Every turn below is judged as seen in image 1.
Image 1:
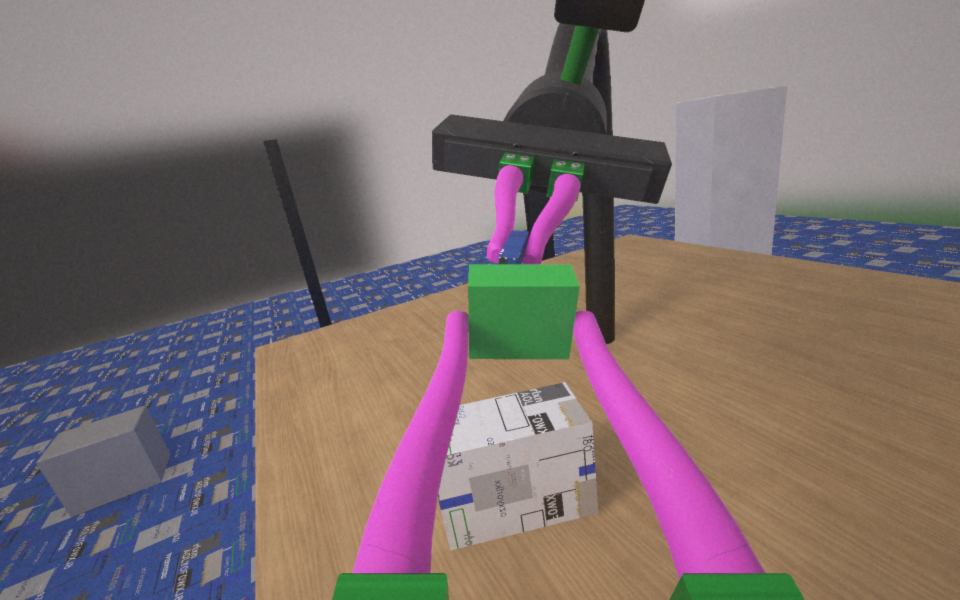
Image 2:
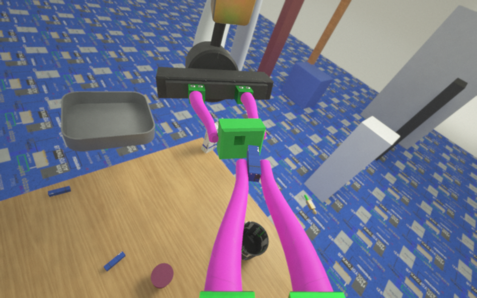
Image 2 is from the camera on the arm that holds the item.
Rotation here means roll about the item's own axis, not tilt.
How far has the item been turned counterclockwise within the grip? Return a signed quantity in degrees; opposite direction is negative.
6
